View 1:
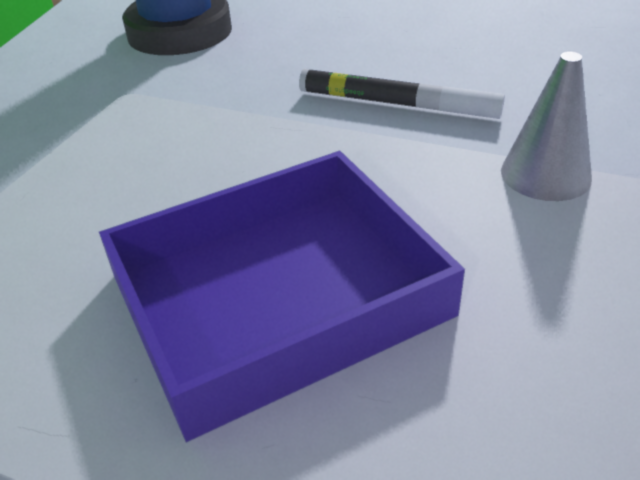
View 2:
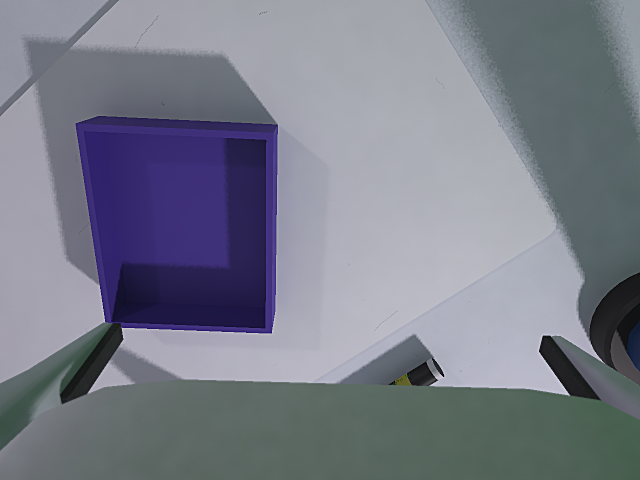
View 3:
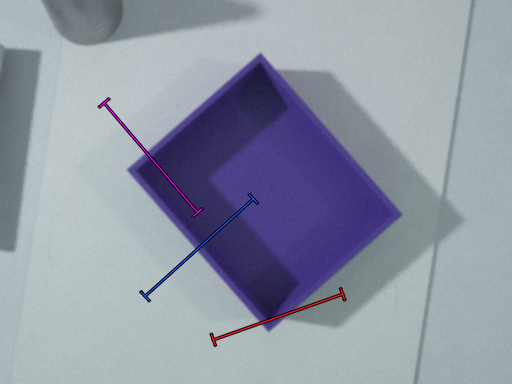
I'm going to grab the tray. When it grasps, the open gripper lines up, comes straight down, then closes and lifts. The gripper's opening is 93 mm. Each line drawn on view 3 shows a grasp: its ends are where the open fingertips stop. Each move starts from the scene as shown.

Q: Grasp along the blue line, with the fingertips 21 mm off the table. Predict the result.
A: It's held firmly, and lifts cleanly.

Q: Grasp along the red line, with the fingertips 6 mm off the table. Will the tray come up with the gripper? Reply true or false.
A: false
